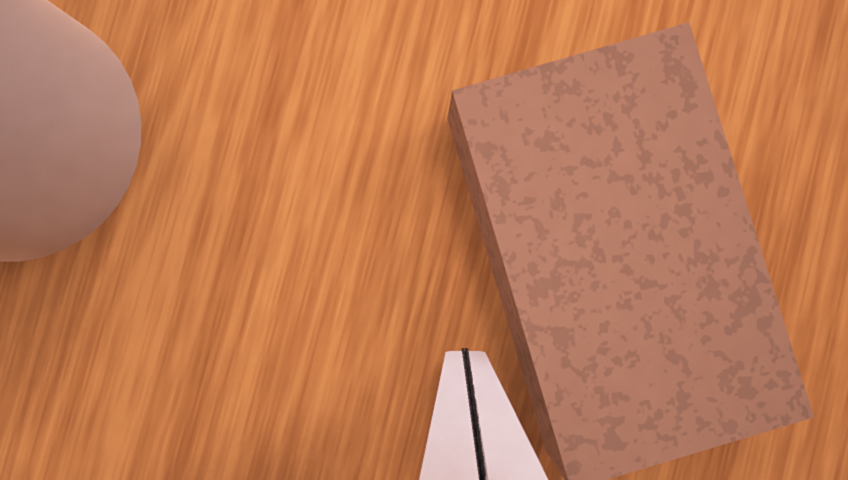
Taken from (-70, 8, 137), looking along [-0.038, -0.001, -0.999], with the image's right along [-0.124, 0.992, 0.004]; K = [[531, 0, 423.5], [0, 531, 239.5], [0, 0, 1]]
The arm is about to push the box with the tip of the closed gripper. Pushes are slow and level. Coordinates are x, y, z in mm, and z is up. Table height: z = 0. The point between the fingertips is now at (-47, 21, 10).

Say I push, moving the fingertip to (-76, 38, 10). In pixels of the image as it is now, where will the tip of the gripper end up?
(549, 251)

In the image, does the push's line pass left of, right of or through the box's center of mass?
Left of it

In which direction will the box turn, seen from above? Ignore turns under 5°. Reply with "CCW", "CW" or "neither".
CW
